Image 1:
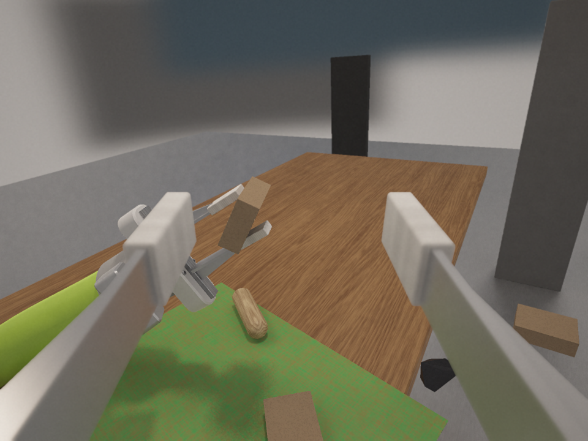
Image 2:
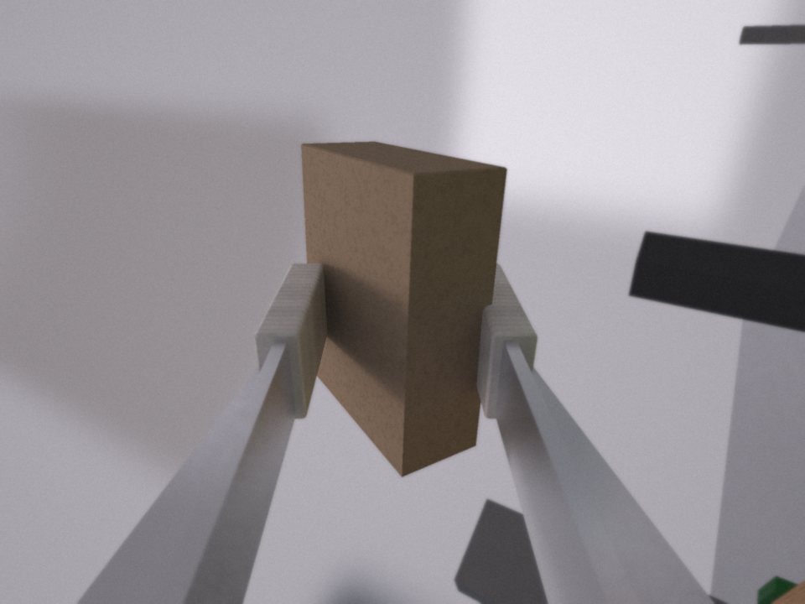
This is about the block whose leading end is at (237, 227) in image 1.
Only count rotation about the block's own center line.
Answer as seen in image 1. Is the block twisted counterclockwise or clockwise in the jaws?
Counterclockwise
